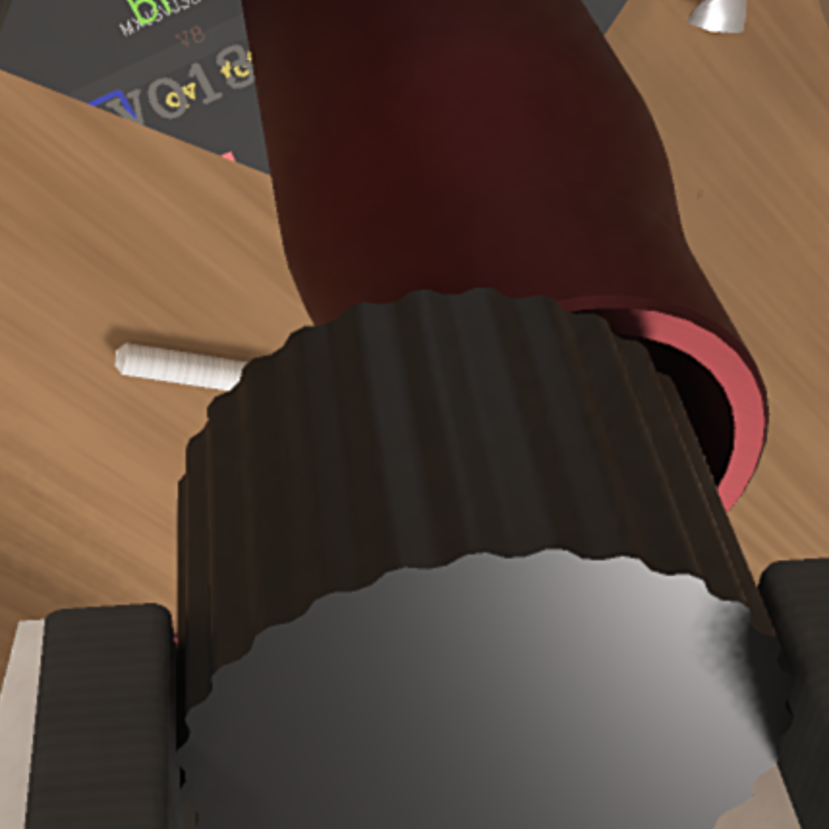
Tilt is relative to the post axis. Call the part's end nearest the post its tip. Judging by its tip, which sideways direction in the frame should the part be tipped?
Left

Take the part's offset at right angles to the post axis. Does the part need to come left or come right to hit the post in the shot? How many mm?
Right, 11.9 mm

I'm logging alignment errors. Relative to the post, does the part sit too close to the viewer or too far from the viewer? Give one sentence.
It sits too close to the viewer.

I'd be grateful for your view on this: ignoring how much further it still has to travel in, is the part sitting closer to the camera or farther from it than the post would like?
closer

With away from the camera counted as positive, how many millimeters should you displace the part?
6.3 mm
